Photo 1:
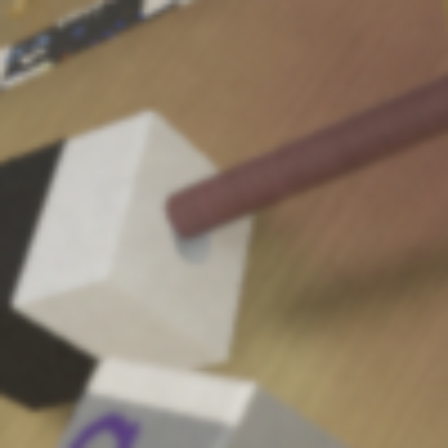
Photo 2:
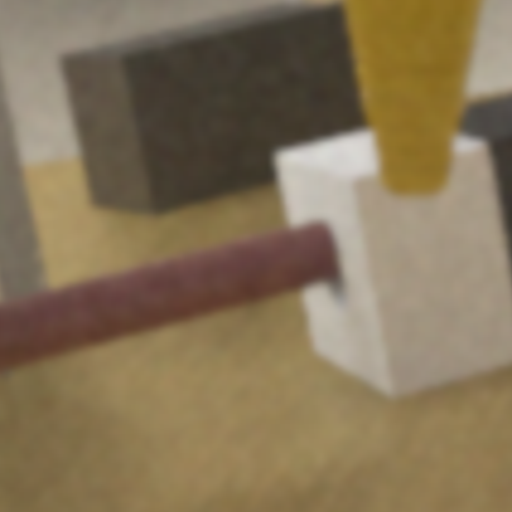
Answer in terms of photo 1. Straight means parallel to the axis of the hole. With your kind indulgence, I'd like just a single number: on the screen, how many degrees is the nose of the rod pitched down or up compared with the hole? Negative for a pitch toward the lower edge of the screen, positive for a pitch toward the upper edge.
-5°
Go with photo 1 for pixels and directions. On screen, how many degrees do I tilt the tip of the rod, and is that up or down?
5°, up
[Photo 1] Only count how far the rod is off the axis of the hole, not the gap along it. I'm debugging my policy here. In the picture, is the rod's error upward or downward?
Upward
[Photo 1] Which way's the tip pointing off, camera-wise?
Toward the camera.
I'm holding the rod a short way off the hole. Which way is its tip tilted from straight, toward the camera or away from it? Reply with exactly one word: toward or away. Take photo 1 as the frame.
toward
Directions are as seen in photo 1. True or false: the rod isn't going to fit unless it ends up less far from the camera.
False
